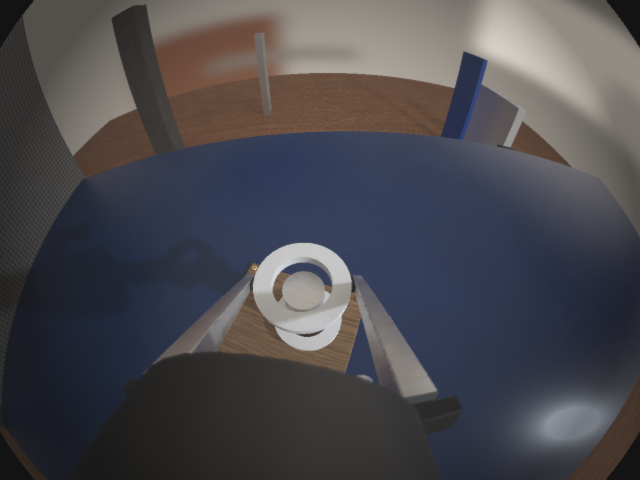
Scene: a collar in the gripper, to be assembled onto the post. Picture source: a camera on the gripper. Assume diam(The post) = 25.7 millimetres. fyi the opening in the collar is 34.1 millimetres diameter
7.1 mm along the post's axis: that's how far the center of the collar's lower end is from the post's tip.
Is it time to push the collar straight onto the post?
Yes. It's lined up and straight, so guide it straight on.
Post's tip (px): [303, 289]
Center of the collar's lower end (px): [302, 287]
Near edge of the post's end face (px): [306, 309]
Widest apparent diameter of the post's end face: 43 px
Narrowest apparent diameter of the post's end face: 38 px
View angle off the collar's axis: 26°
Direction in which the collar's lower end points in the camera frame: [0.00, 0.60, 0.80]
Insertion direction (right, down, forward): [0.00, 0.60, 0.80]
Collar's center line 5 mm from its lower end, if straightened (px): [301, 283]
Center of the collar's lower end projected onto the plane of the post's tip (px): [303, 292]
